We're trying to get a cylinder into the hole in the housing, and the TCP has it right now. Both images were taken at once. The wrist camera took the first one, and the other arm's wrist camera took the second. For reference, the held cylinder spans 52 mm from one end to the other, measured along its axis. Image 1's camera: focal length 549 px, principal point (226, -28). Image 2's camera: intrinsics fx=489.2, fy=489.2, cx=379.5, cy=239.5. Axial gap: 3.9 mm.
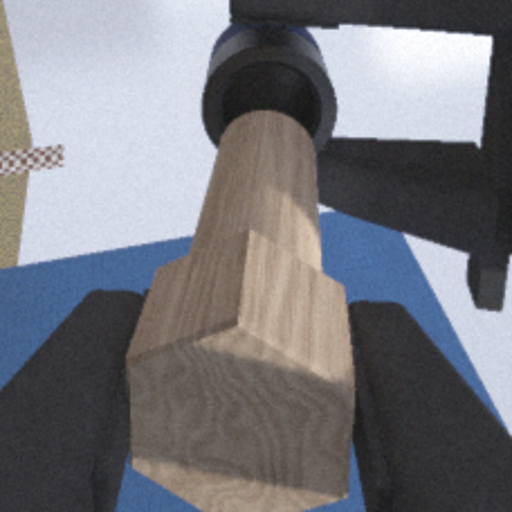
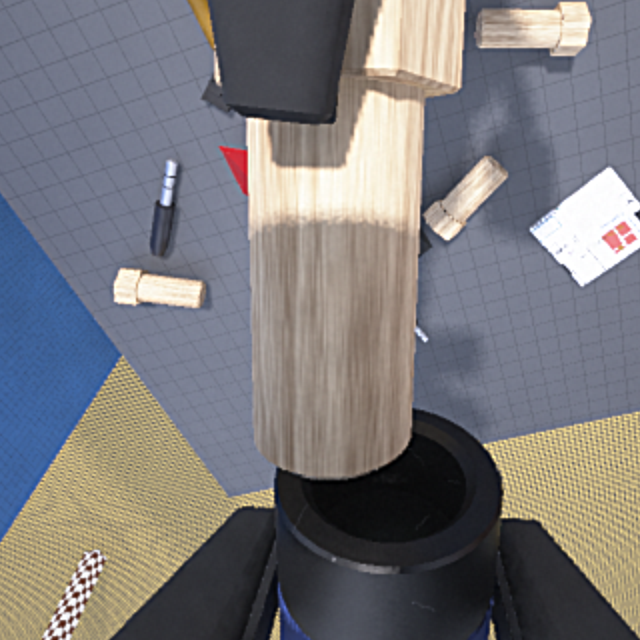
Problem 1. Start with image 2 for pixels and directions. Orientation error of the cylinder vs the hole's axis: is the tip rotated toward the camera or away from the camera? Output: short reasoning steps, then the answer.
If it were straight, the cylinder would be seen about 53° from end-on
It's seen about 58° from end-on
Its rear end leans 58 - 53 = 5° away from the camera, so its tip points toward the camera
Answer: Toward
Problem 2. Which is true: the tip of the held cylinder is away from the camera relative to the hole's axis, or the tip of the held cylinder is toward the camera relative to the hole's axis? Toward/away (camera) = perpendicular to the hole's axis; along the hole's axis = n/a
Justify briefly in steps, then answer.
Image 2: tip at (333, 436), hole at (388, 468)
Image 1: tip at (266, 152), hole at (268, 111)
Let g be the gap along the axis, d the offset away from image 2's camera, and s the offset to the right in image 2
s ≈ -6.5 mm
In image 2 it looks 3.2 mm out along the axis: 0.77 g + 0.64 d + 0.04 s = 3.2
In image 1 it looks -0.9 mm across the axis (right is positive): -1.0 d + 0.02 s = -0.9
Solving: g = 3.9 mm, d = 0.8 mm
Answer: Away
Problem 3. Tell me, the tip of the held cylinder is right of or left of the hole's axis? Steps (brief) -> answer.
Tip at (333, 436), hole at (388, 468)
Gap along the axis ≈ 3.9 mm
Pushed straight in, it lands at (333, 464)
Its miss has a component of 54.8 px left
Scale that way ≈ 8.48 px/mm
Offset = 54.8 / 8.48 = 6.5 mm
Answer: Left
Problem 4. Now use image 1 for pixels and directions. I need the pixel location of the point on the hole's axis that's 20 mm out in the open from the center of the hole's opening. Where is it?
(272, 168)
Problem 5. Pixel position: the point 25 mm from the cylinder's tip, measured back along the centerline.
(257, 242)
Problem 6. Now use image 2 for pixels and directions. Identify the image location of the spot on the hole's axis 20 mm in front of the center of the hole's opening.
(392, 310)
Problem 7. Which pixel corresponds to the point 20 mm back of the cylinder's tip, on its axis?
(335, 268)
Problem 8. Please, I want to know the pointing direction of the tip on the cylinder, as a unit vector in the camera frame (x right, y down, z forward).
[-0.03, 0.98, 0.18]
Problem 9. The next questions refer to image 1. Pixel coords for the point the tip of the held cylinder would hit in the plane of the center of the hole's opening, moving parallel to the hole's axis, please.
(266, 142)
